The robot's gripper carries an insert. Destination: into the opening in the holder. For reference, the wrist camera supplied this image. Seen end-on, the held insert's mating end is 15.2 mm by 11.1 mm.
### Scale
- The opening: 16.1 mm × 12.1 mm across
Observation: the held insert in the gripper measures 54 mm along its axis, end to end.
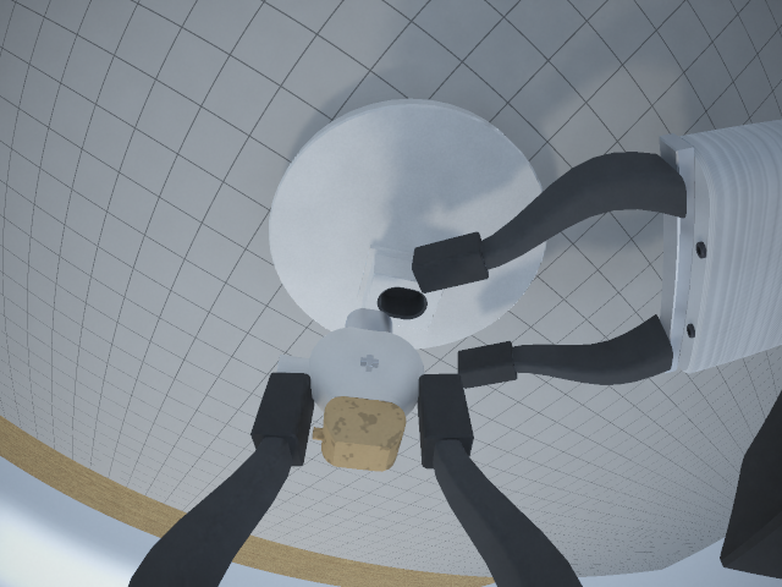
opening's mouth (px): (402, 303)
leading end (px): (369, 323)
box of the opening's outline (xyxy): [379, 289, 424, 317]
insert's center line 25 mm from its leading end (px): (365, 373)
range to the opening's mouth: 14.2 cm
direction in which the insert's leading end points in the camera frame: [-0.01, -0.49, 0.87]
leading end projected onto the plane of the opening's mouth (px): (370, 299)
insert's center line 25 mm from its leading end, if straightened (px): (367, 382)

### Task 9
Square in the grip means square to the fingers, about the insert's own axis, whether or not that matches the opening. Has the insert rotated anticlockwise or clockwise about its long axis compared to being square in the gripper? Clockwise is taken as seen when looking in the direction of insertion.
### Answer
clockwise

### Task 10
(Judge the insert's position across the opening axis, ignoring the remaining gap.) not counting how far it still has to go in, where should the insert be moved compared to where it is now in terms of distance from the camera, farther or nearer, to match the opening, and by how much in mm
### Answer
farther, 2.4 mm

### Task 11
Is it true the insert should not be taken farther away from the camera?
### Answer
No

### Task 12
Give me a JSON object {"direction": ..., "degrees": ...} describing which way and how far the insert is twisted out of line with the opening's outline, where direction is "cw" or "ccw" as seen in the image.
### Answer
{"direction": "ccw", "degrees": 5}

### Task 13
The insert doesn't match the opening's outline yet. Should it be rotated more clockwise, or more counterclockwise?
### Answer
It should be rotated more clockwise.

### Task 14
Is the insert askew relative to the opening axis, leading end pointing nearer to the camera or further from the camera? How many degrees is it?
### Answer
8° further

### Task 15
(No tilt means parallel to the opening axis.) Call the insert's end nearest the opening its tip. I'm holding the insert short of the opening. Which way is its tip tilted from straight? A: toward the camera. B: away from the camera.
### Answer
B

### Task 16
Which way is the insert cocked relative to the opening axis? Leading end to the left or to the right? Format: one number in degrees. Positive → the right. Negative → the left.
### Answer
1

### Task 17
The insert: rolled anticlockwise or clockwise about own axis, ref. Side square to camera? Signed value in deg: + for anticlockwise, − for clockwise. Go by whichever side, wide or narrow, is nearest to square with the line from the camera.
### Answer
-5
